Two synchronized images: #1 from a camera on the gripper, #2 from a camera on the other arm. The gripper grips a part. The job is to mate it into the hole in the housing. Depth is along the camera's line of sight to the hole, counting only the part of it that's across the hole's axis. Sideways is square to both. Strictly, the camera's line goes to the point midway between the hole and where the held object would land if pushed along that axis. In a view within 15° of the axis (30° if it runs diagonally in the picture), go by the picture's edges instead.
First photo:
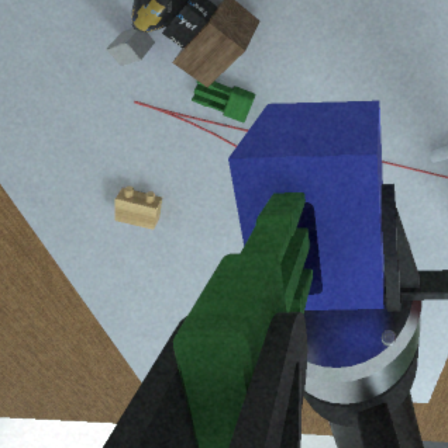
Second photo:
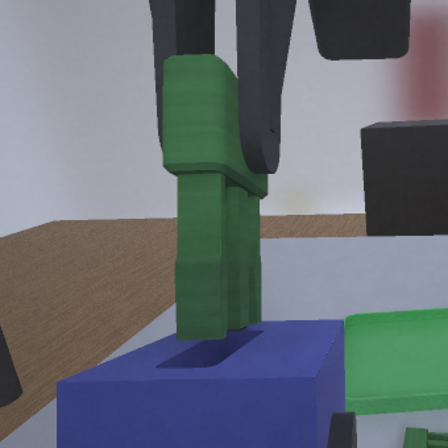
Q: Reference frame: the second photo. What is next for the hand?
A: Swing the part's tail end 3° towards the camera, pivoting on its tip. Shift the part 1.1 mm left and 5.4 mm towards the camera. Then guide it straight in.
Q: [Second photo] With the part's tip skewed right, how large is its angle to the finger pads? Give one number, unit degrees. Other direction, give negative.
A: +1
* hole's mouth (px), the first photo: (300, 250)
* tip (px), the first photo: (293, 236)
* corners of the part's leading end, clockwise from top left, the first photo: (272, 192), (304, 192), (313, 277), (283, 278)
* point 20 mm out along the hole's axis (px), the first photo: (283, 312)
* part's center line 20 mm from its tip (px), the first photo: (271, 294)
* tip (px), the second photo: (225, 330)
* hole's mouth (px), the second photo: (218, 345)
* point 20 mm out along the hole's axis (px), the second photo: (217, 231)
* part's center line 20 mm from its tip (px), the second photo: (224, 224)
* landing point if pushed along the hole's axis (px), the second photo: (225, 339)
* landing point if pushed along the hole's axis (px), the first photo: (294, 232)
